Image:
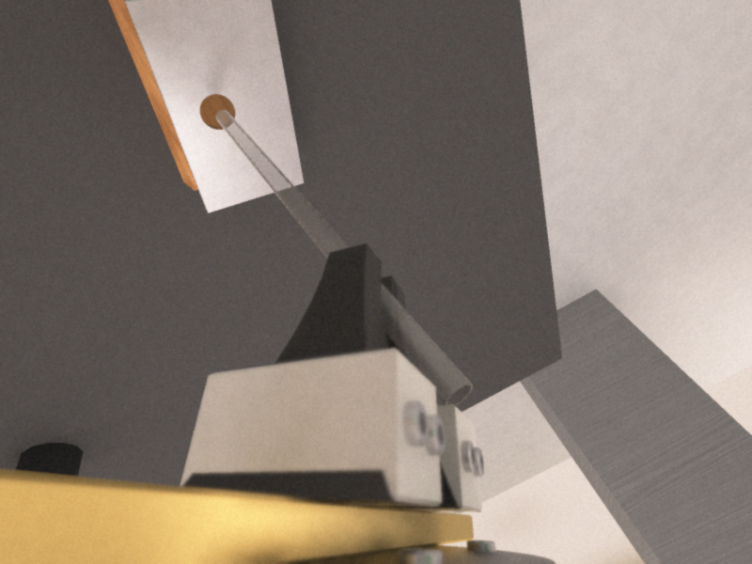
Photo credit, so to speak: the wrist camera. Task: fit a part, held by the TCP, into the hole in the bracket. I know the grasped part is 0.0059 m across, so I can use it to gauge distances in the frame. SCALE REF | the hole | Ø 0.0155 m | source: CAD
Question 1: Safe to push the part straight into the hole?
Not yet. Move the part 4 mm toward the bottom of the picture. Then guide it straight in.
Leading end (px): (223, 117)
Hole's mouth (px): (218, 112)
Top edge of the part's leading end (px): (221, 109)
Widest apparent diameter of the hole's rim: 37 px
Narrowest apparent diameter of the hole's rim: 34 px
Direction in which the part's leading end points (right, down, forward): [-0.51, -0.58, 0.63]
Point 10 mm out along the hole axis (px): (223, 119)
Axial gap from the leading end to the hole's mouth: 19 mm
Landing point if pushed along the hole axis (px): (212, 103)
